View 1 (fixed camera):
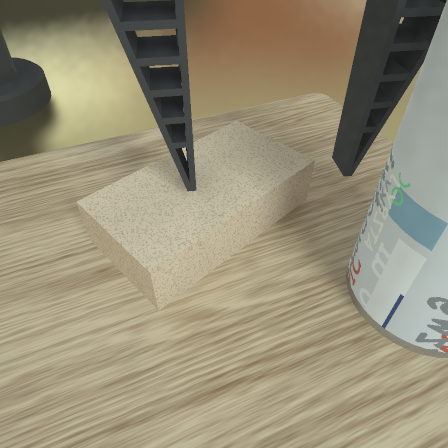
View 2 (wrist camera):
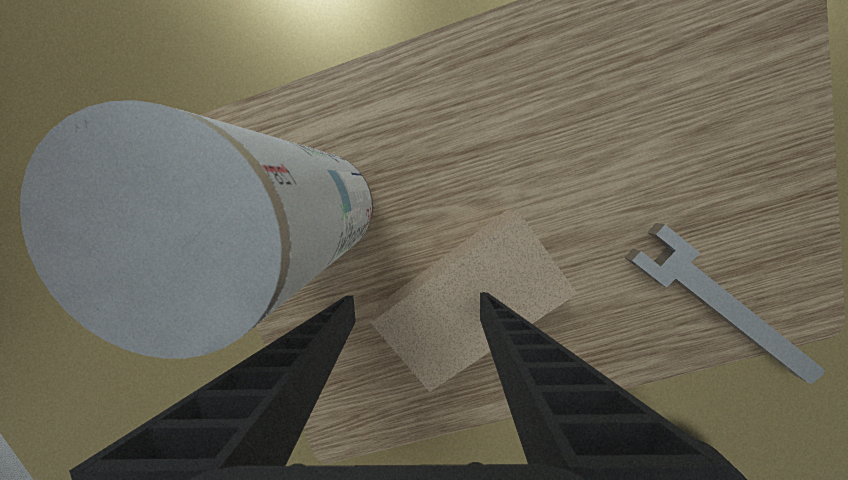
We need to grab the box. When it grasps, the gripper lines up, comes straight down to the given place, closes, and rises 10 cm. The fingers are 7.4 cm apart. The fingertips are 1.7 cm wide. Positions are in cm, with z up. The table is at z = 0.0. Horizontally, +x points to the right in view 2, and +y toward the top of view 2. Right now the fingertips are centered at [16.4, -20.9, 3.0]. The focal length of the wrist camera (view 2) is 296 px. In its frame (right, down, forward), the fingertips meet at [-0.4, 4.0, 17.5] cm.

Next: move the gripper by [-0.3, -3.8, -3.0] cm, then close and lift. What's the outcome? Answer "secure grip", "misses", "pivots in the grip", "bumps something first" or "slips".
bumps something first

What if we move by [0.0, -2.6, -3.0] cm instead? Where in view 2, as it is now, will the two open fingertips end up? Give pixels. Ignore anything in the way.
[366, 325] and [471, 323]

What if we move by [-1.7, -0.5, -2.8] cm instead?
[340, 298] and [448, 296]
